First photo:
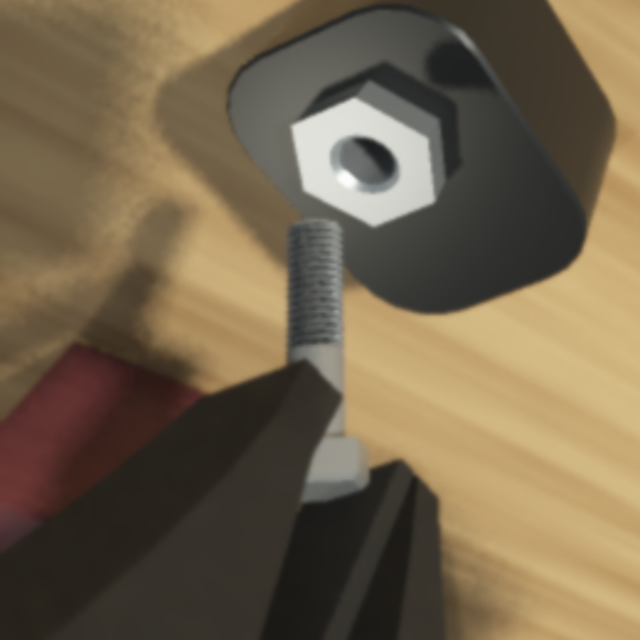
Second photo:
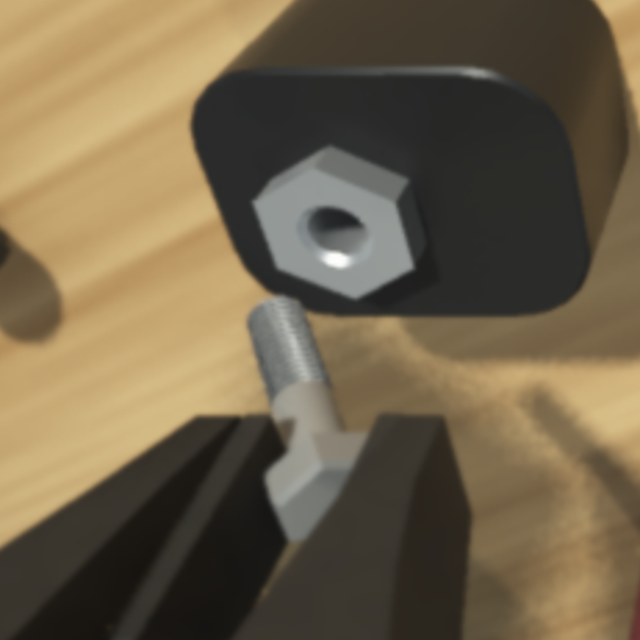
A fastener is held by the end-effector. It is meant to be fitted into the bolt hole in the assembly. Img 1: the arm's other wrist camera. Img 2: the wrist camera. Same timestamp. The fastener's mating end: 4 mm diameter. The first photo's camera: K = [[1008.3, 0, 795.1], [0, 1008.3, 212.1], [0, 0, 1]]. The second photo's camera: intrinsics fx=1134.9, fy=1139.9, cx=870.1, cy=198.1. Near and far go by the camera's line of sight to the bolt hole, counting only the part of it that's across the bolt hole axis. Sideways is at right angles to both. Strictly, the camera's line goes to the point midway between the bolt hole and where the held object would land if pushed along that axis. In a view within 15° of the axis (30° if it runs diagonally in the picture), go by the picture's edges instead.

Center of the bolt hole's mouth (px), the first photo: (364, 164)
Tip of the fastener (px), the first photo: (315, 229)
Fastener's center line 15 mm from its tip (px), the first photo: (315, 416)
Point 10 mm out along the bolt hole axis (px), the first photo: (319, 231)
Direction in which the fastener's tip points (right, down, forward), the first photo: [-0.20, -0.89, 0.41]
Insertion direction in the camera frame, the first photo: [0.00, -0.56, 0.83]
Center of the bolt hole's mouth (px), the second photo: (335, 236)
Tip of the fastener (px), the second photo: (275, 318)
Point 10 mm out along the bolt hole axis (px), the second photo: (281, 316)
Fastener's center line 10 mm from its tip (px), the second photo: (302, 400)
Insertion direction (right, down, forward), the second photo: [0.00, -0.56, 0.83]
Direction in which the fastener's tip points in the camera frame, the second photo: [-0.54, -0.49, 0.69]
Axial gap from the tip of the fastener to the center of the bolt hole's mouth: 10.2 mm
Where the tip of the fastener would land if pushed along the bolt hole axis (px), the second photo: (330, 236)
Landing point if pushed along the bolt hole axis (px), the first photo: (361, 161)

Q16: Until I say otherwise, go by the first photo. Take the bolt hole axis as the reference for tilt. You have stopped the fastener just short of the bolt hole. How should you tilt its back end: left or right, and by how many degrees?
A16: Left, 28°

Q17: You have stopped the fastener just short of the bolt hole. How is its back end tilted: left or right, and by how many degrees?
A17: Right, 28°

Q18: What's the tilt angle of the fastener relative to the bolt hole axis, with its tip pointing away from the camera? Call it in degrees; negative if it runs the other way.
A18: -17
